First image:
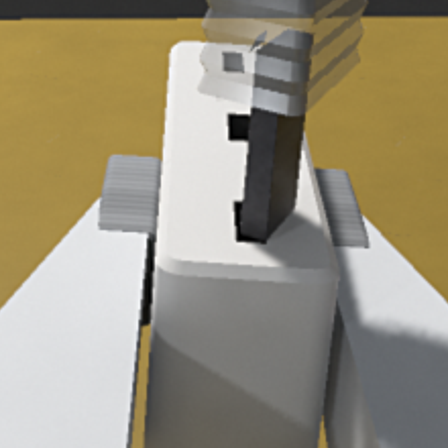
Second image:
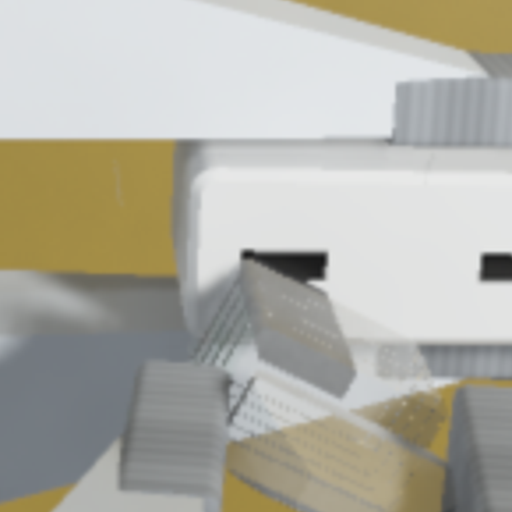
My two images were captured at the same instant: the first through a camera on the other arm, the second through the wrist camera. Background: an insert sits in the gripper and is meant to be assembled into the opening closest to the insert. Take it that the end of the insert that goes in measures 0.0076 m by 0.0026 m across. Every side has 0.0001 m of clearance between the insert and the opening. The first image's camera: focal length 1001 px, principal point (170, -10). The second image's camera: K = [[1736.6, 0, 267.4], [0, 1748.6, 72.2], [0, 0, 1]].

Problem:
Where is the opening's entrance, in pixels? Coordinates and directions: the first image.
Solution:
(249, 221)
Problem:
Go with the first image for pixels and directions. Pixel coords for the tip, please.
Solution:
(268, 221)
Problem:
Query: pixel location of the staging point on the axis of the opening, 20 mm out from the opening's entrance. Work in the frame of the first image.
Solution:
(268, 17)
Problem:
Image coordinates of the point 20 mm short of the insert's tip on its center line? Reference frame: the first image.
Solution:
(288, 16)
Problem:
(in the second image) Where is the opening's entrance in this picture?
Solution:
(283, 265)
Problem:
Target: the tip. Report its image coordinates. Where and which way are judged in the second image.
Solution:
(282, 285)
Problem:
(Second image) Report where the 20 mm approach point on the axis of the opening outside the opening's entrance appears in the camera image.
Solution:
(313, 356)
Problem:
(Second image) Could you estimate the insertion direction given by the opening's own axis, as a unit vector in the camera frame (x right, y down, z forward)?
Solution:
[-0.11, -0.24, 0.96]
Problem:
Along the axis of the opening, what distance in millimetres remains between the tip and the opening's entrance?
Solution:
0.1 mm
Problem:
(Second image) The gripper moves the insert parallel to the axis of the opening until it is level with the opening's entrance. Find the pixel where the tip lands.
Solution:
(282, 284)
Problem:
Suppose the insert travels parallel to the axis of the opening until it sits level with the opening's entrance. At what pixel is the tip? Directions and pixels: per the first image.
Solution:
(268, 222)
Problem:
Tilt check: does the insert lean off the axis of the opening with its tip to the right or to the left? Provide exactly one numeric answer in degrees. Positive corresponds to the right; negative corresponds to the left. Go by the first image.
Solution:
0
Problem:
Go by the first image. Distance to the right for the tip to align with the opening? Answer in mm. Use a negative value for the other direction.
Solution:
-1.8
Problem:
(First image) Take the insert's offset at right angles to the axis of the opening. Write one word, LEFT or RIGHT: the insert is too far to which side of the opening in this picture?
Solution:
RIGHT
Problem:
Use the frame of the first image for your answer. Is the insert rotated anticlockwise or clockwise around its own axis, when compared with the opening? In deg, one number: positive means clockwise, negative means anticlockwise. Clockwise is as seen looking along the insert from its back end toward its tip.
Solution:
+26
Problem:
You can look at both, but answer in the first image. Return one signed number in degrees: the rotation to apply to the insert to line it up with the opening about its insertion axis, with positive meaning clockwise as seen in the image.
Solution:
-26
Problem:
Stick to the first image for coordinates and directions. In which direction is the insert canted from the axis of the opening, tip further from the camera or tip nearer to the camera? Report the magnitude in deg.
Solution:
0 degrees
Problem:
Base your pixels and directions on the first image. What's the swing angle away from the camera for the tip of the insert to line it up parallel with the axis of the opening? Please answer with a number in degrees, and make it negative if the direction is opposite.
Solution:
0
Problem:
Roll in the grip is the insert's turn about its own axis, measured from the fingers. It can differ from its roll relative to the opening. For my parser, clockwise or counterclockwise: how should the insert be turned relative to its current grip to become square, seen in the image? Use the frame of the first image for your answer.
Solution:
counterclockwise
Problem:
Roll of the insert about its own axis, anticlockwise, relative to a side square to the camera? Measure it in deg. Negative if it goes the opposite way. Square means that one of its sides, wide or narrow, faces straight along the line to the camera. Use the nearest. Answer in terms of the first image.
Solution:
-20
